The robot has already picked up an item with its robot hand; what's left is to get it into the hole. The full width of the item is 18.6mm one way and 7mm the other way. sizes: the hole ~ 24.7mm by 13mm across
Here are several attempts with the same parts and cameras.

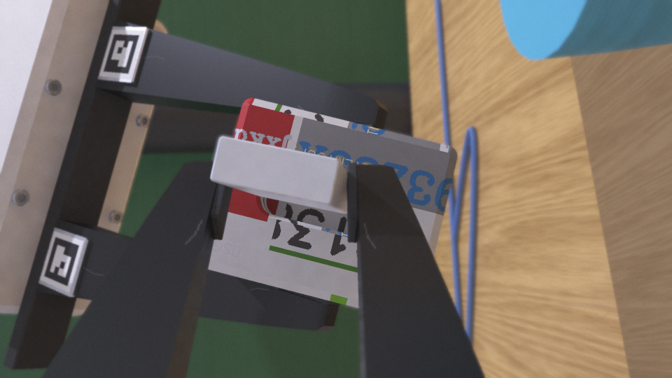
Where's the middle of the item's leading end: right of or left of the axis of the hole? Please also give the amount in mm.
left, 2 mm
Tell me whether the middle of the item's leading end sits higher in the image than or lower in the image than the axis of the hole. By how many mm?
higher, 1 mm
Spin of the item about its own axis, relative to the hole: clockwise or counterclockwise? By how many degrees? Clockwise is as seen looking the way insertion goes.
counterclockwise, 2.2°
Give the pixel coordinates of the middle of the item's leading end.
(305, 187)
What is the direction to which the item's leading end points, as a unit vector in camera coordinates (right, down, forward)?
[0.10, 0.08, 0.99]

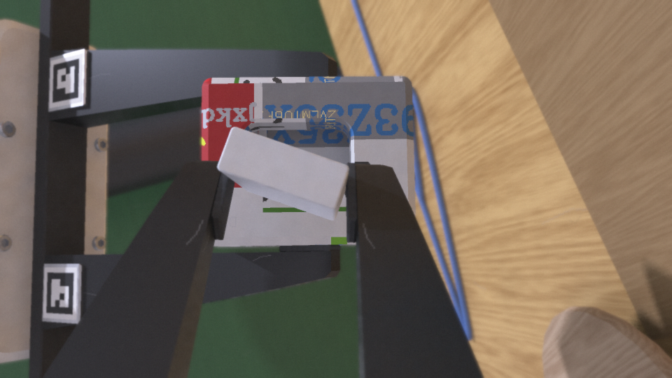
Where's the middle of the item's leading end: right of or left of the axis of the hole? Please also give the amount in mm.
right, 1 mm
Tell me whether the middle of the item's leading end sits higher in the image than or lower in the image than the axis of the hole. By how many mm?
lower, 10 mm
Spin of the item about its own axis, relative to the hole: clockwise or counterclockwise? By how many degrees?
clockwise, 20.0°
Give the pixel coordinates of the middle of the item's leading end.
(295, 189)
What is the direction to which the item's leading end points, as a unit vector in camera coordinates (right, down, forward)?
[0.00, 0.11, 0.99]

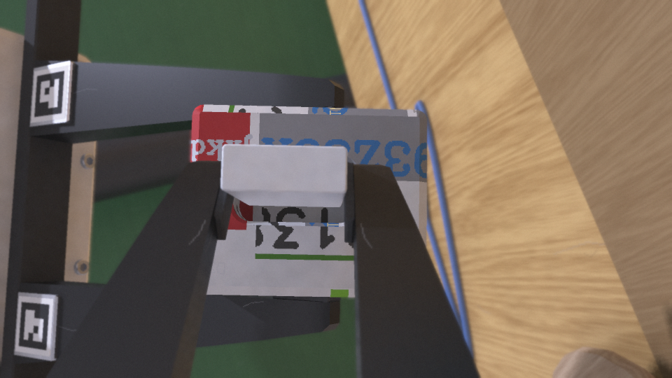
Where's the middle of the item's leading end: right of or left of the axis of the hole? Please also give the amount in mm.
0 mm
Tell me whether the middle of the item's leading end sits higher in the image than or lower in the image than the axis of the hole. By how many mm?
0 mm
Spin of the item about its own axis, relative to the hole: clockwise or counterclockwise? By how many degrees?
0.0°
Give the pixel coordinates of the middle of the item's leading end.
(294, 188)
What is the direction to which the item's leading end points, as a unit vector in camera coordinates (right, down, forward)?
[-0.02, 0.10, 1.00]

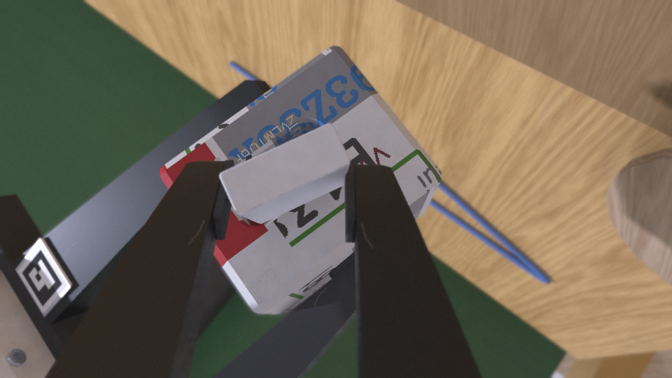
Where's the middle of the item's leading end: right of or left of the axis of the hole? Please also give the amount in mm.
right, 3 mm
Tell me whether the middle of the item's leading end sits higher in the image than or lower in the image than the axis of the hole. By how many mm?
lower, 5 mm
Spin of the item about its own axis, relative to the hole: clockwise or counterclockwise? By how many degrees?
clockwise, 11.4°
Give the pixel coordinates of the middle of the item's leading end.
(295, 188)
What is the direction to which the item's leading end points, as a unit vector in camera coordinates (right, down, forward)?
[-0.02, 0.10, 1.00]

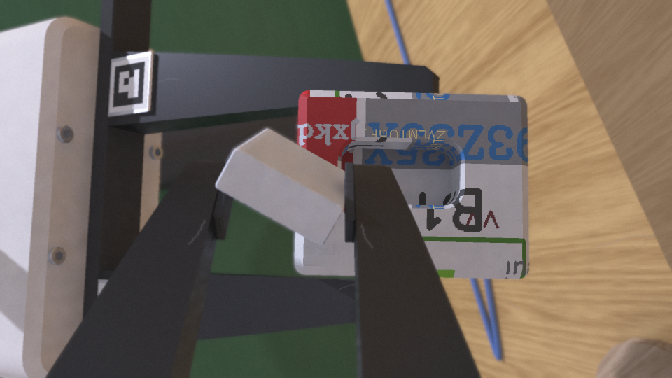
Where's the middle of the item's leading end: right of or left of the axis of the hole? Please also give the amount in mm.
left, 21 mm
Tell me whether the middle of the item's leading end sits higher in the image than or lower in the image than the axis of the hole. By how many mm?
higher, 1 mm
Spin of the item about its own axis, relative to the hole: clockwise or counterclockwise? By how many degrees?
clockwise, 28.4°
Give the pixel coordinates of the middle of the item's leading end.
(299, 165)
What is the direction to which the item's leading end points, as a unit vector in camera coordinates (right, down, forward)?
[0.04, -0.19, 0.98]

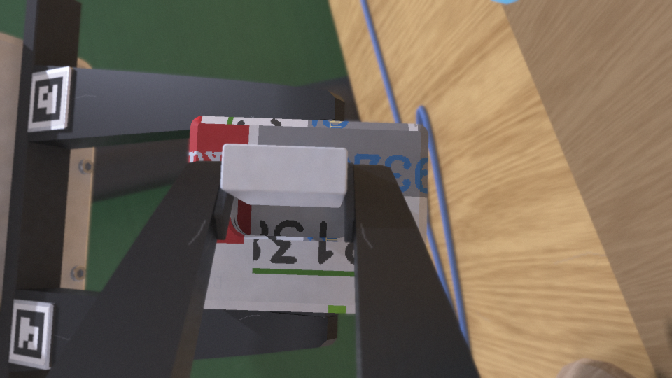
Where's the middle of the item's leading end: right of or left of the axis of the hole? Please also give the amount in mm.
0 mm
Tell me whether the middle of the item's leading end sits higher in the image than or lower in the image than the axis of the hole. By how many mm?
higher, 3 mm
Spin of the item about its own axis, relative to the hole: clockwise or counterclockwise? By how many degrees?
0.0°
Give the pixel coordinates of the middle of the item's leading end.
(294, 188)
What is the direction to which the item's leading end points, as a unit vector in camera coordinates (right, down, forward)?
[-0.02, 0.09, 1.00]

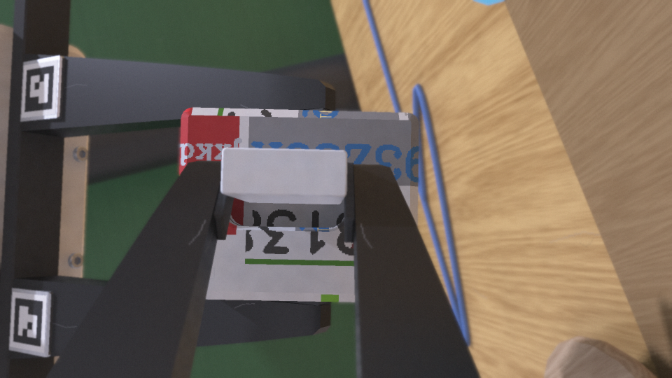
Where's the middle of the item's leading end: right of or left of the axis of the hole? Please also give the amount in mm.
right, 2 mm
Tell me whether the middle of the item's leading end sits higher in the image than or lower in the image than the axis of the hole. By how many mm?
higher, 2 mm
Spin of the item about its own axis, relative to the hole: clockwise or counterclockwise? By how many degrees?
0.0°
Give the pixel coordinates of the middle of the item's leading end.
(294, 186)
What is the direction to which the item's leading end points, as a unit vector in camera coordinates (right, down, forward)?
[-0.02, 0.06, 1.00]

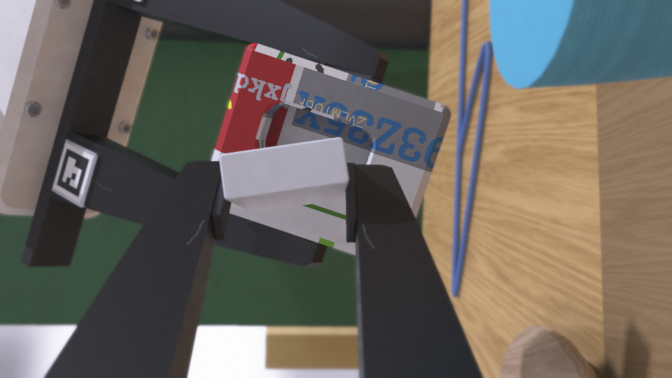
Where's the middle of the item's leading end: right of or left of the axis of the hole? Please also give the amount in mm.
left, 3 mm
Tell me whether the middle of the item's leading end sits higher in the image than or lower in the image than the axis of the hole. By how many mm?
lower, 8 mm
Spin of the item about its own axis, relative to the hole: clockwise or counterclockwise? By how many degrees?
counterclockwise, 26.9°
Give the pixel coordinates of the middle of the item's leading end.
(294, 188)
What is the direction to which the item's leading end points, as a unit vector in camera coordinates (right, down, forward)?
[-0.02, 0.10, 1.00]
